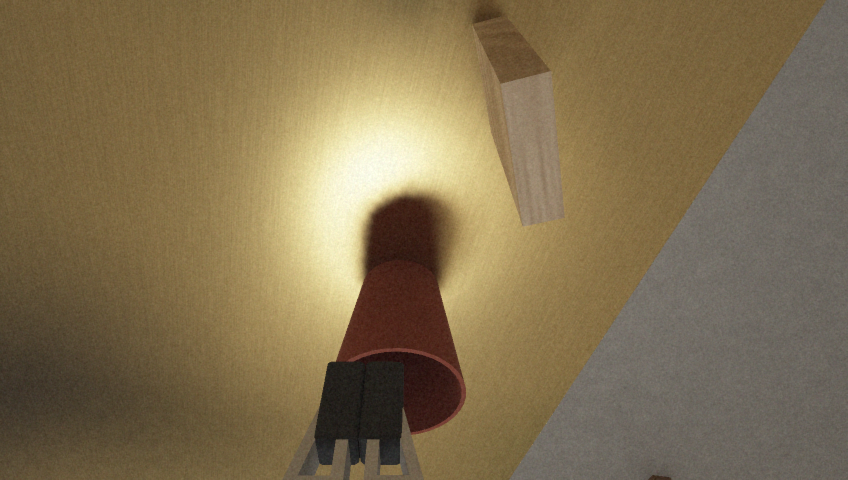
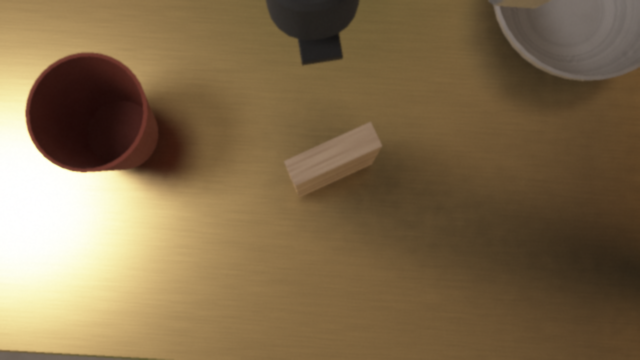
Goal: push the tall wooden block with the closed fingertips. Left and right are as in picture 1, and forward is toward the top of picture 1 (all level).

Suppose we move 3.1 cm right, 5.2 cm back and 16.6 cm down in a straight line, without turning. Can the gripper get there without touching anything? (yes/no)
yes
